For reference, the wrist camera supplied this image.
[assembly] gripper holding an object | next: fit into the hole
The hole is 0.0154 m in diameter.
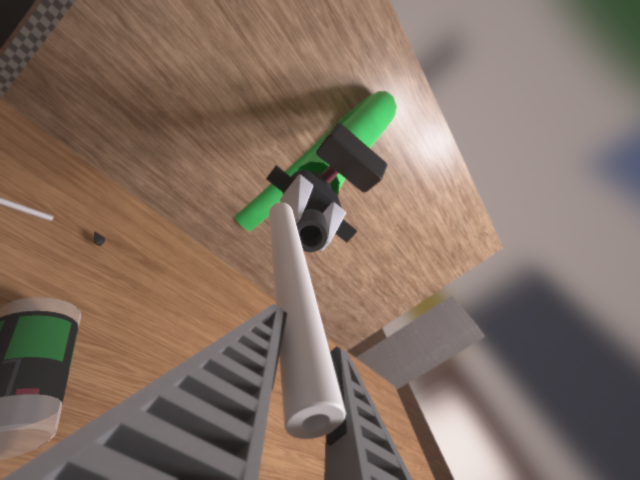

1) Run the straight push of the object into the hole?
Not yet. Tilt the object's rear end 13° to the left and 5° nearer to the camera, pivoting on its leading end. Shift the object 22.1 mm to the right and 13.2 mm further from the camera. Then slide it straight in.

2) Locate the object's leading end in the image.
(280, 213)

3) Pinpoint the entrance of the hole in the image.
(310, 236)

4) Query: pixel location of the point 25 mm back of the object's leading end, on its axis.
(283, 231)

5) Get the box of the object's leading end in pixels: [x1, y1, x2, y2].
[269, 202, 292, 223]

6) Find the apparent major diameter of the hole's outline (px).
23

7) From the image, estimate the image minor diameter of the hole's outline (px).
21

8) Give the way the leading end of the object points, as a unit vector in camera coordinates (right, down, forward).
[-0.19, -0.48, 0.86]

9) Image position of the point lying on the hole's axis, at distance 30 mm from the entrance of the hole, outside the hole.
(308, 254)

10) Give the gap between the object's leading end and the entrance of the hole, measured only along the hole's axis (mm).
10.1

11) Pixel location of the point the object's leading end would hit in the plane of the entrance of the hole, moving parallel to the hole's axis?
(283, 209)

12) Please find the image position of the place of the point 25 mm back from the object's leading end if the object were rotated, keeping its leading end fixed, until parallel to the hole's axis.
(274, 225)
